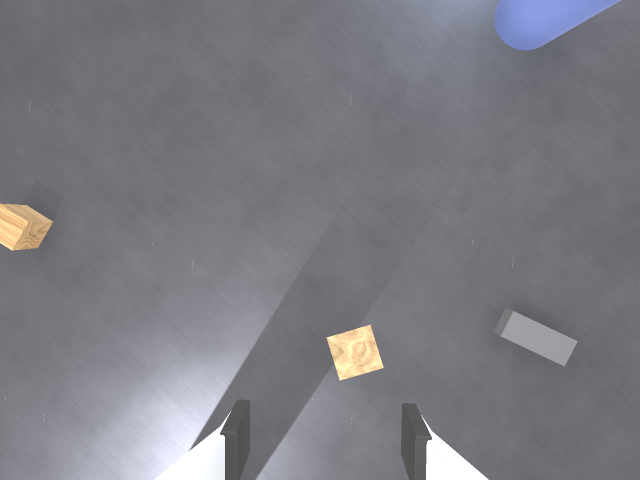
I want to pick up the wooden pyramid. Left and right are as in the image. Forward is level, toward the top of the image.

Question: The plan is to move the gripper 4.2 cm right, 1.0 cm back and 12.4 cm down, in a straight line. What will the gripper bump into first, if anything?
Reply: Nothing
